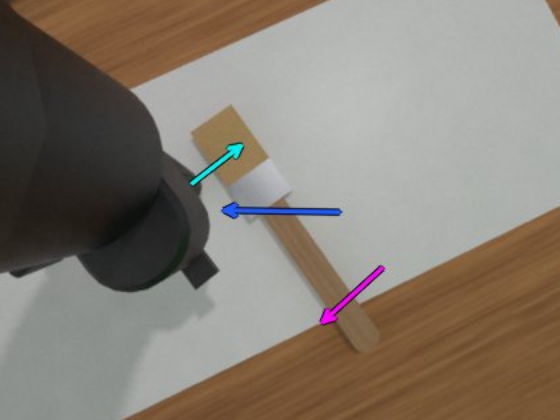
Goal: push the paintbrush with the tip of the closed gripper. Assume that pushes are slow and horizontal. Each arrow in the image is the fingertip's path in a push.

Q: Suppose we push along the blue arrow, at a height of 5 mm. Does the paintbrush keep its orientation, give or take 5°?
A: Yes.
